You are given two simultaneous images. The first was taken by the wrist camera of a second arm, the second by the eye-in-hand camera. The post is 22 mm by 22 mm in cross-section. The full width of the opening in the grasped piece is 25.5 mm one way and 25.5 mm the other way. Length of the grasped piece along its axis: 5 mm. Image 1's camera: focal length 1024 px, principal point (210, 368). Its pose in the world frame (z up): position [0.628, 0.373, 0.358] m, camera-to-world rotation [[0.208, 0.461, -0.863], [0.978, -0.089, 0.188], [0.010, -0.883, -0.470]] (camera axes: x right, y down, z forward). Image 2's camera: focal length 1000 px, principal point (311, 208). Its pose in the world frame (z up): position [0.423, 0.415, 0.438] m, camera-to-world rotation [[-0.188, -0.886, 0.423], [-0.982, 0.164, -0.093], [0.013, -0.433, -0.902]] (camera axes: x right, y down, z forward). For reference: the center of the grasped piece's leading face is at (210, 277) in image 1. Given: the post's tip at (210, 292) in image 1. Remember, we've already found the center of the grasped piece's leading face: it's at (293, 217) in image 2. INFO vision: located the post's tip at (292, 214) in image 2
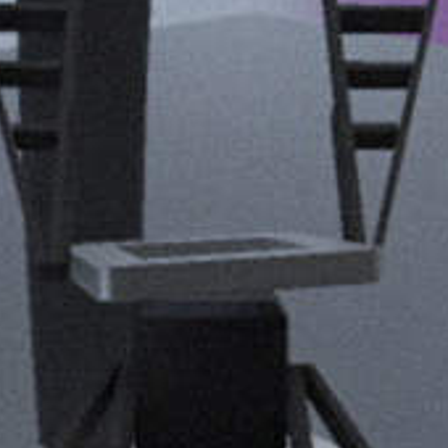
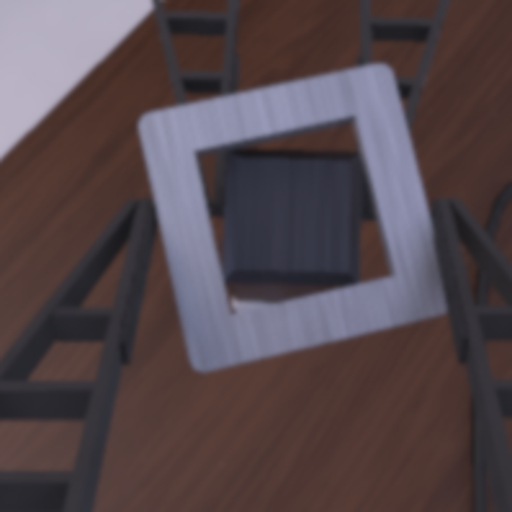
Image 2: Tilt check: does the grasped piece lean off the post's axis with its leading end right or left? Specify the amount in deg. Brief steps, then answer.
Leading end at (293, 217)
10 mm back along its center line: (295, 207)
If it were straight, that would be at (292, 207)
The difference has a component of 2.8 px right
At about 6.84 px/mm, that's 2.8 / 6.84 = 0.4 mm
Its rear end leans asin(0.4 / 10) = 2° that way, so its leading end points left
So: 2 deg left
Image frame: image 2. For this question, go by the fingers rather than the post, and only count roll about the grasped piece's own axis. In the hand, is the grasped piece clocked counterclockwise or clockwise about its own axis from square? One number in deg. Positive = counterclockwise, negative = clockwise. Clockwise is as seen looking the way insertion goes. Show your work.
Across its leading end, its midline runs from (166, 246) to (416, 189)
Square in the fingers, that would run from (163, 216) to (420, 218)
So it's rolled about 13° counterclockwise
So: 13
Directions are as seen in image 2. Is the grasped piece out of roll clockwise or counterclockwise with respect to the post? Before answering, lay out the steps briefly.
Across its leading end, its midline runs from (166, 246) to (416, 189)
Matched to the post, that would run from (164, 213) to (420, 221)
So it's rolled about 15° counterclockwise
So: Counterclockwise
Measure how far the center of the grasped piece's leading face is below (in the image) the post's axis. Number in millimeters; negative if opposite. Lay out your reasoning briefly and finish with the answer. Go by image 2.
Leading end at (293, 217), post at (292, 214)
Gap along the axis ≈ 2.2 mm
Pushed straight on, it lands at (293, 219)
Its miss has a component of 5.1 px toward the bottom of the picture
Scale that way ≈ 6.24 px/mm
Offset = 5.1 / 6.24 = 0.8 mm
So: 0.8
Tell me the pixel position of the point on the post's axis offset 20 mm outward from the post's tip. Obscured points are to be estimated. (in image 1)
(210, 157)
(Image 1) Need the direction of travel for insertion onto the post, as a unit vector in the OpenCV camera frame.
[0.00, 0.98, 0.20]
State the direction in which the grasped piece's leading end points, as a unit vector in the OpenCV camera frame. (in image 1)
[0.04, 0.98, 0.20]
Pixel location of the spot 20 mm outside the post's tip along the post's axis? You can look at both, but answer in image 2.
(292, 192)
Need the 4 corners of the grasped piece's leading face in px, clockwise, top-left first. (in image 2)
(139, 123), (385, 69), (448, 313), (194, 374)
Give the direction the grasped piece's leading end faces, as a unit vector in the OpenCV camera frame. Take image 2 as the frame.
[-0.06, 0.16, 0.99]
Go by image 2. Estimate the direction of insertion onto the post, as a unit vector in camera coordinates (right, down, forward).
[-0.02, 0.16, 0.99]
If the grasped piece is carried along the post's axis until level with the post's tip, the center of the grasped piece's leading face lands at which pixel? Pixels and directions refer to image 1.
(210, 292)
